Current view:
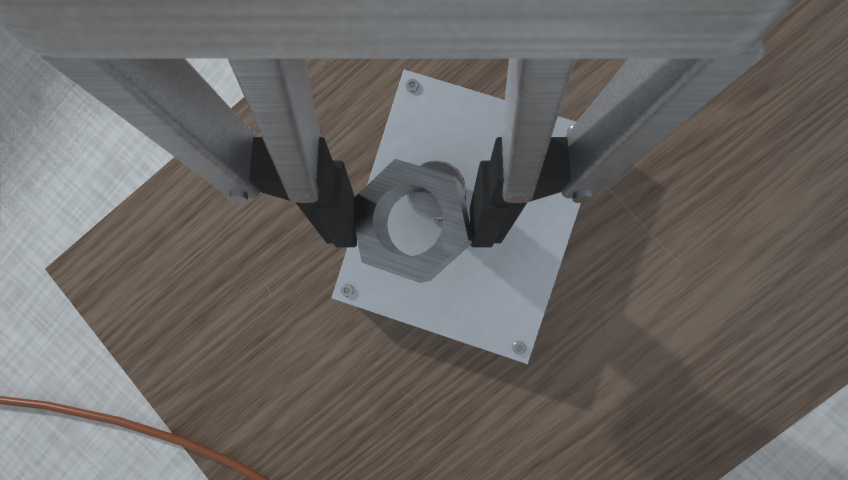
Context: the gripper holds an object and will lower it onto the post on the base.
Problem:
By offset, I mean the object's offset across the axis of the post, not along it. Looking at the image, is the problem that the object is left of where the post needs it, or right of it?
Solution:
It's left of it.

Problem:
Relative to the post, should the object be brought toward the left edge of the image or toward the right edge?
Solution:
It should be brought toward the right edge.

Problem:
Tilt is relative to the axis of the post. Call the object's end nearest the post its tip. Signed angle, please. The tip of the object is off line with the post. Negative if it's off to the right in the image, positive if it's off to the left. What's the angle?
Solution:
-7°

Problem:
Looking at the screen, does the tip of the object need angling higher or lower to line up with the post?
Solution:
Higher

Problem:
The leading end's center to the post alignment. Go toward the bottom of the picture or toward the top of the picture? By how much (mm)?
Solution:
up, 11.3 mm

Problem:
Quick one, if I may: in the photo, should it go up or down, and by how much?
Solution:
Up, 11.3 mm

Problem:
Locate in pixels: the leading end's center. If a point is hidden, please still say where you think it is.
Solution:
(419, 224)

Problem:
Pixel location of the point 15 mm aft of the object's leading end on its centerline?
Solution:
(409, 220)

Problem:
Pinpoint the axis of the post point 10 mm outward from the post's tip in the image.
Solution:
(434, 187)

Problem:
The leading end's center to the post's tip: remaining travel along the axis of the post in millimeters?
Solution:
Hard to tell from nearly end-on: about 0 to 7 mm. A look from the side would settle it.

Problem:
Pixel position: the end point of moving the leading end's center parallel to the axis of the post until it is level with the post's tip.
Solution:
(420, 224)

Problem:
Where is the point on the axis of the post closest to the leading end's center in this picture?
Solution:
(435, 188)
